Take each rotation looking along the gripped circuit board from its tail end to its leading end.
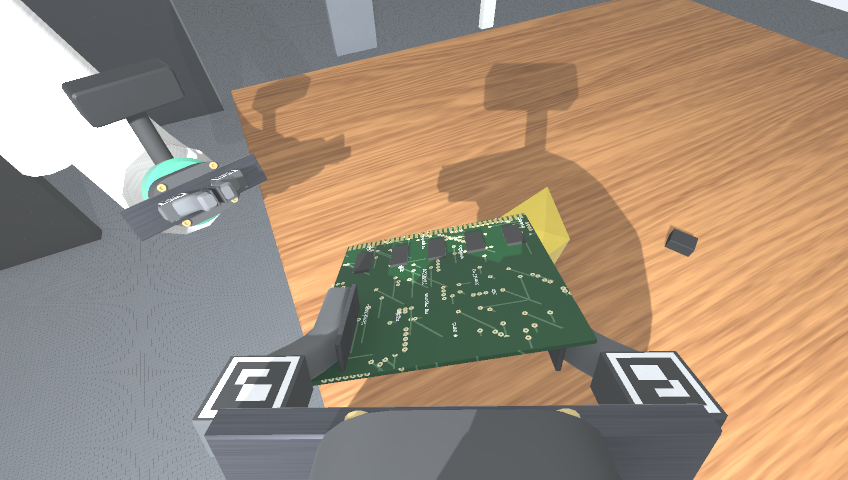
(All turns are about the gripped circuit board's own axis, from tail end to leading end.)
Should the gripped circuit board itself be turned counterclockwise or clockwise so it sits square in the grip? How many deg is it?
11.2° clockwise
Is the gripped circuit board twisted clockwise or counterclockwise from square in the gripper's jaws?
Counterclockwise
